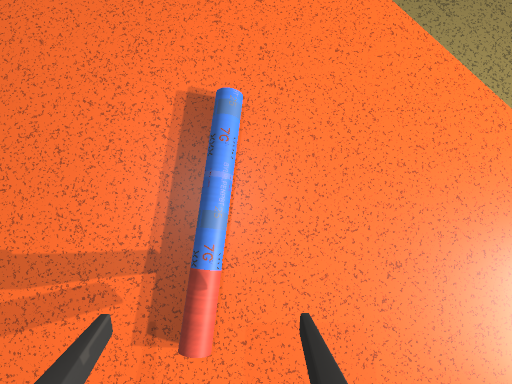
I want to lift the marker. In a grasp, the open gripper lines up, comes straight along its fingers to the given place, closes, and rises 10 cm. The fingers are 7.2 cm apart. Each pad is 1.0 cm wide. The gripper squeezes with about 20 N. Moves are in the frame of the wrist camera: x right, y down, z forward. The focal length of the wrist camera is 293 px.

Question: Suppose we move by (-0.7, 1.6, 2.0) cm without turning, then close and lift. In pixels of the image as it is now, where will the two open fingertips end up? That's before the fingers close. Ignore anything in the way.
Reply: (118, 339) and (278, 338)

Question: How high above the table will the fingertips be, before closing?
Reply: 2.3 cm

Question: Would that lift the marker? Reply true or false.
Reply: false

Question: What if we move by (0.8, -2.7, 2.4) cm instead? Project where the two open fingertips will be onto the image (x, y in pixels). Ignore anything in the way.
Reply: (153, 241) and (308, 242)
